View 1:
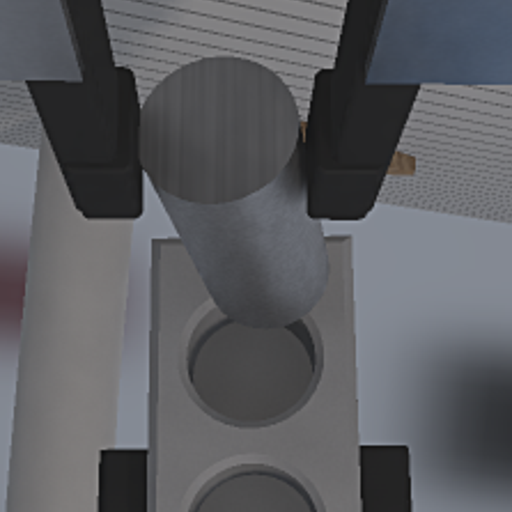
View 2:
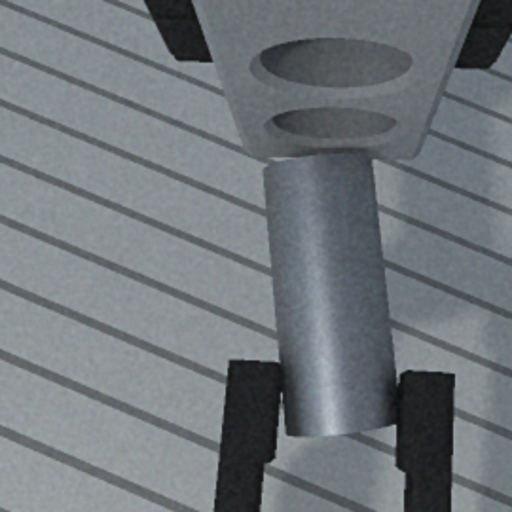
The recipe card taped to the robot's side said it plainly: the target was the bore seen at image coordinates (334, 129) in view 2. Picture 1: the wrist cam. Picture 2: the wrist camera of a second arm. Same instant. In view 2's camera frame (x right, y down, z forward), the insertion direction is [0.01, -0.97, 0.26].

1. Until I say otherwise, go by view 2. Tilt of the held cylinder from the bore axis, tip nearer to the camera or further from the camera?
Nearer
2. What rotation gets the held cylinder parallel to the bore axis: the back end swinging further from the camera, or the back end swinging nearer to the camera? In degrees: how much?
Nearer, 4 deg
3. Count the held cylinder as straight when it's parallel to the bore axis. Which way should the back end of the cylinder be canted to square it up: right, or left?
It should be canted left.
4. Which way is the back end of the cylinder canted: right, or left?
It's canted right.
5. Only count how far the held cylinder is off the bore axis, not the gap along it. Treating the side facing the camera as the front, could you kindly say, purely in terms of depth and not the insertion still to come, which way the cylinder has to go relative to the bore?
Toward the front
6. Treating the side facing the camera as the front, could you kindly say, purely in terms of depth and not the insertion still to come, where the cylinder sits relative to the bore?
Behind it
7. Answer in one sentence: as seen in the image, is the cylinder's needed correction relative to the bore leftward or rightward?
Its needed correction is rightward.
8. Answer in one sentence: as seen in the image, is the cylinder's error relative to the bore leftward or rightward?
Its error is leftward.
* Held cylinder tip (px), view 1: [267, 270]
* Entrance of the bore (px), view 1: [250, 355]
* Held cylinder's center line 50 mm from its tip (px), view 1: [228, 162]
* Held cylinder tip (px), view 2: [317, 165]
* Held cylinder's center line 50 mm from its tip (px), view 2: [338, 374]
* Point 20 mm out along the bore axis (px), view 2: [332, 216]
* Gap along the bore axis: 4.0 mm
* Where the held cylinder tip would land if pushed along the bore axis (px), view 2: [318, 150]
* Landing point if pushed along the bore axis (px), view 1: [267, 275]
